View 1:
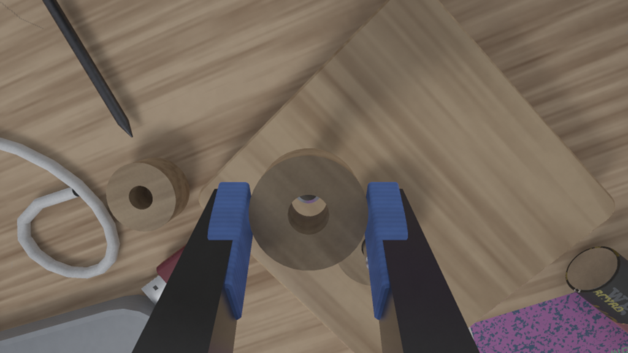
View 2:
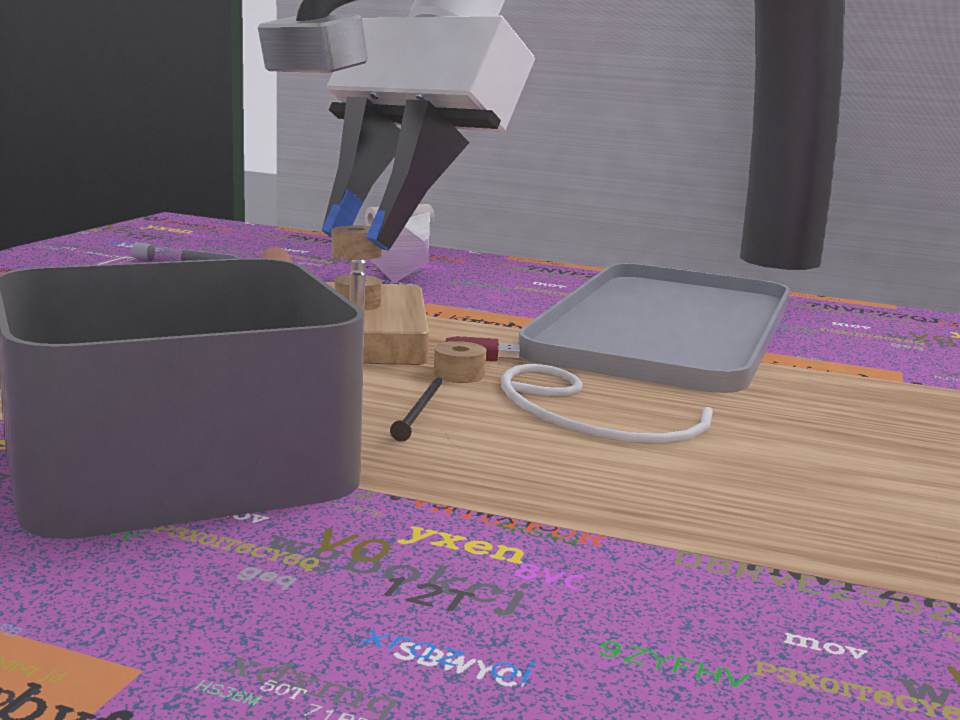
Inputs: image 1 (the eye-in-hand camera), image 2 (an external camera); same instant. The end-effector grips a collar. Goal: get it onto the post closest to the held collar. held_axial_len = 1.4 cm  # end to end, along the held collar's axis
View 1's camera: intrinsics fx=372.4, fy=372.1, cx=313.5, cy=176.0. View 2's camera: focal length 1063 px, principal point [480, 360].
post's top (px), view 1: [307, 190]
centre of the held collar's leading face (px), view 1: [309, 199]
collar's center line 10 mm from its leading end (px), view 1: [308, 209]
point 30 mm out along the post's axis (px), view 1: [297, 223]
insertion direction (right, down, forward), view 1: [0.05, -0.19, 0.98]
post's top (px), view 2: [357, 271]
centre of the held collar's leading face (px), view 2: [357, 255]
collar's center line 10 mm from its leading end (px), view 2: [357, 237]
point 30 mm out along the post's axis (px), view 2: [358, 216]
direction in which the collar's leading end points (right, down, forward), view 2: [-0.02, 0.96, 0.27]
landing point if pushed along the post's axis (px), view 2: [357, 271]
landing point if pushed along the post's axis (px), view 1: [311, 191]
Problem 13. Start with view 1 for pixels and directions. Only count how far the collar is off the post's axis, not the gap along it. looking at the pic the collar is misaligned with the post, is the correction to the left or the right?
to the left
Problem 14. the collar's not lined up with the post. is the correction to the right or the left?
to the left
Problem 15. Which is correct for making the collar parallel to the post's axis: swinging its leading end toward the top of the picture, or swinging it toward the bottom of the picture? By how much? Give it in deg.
0°
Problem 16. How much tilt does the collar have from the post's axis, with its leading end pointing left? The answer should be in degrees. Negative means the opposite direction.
3
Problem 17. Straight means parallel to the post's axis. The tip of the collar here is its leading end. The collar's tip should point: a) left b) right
b
